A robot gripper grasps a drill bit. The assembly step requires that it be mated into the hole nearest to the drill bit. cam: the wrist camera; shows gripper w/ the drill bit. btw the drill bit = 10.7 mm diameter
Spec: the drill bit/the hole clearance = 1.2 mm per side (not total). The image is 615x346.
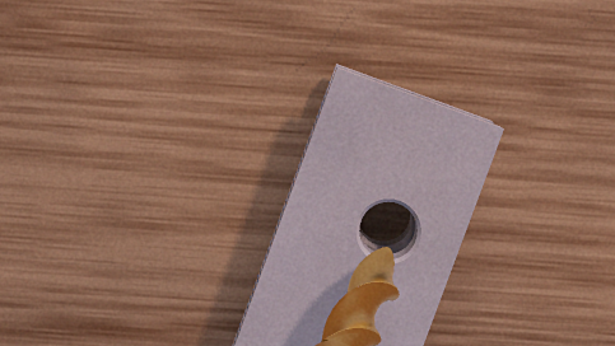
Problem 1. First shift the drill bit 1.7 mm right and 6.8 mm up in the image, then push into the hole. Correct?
No. Tilt the drill bit's rear end 11 deg right and 3 deg up in the image, pivoting on its leading end. Then make that move, and slide it straight in.
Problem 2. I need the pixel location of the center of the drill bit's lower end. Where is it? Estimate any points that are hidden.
(383, 270)
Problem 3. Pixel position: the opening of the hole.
(388, 231)
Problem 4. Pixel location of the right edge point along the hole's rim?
(417, 231)
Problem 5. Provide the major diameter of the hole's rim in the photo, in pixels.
58 px
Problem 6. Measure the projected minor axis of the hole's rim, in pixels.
57 px
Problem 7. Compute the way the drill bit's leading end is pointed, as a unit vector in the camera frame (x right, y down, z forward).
[0.20, -0.07, 0.98]
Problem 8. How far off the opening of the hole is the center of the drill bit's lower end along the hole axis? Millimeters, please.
Can't tell exactly from nearly end-on: probably 0 to 12 mm. A side view would settle it.
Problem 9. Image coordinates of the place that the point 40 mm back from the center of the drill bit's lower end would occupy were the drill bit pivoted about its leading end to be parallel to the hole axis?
(395, 322)
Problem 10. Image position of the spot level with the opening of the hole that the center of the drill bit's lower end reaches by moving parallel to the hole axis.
(381, 261)
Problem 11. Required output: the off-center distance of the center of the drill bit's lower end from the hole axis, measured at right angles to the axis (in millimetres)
7.0 mm
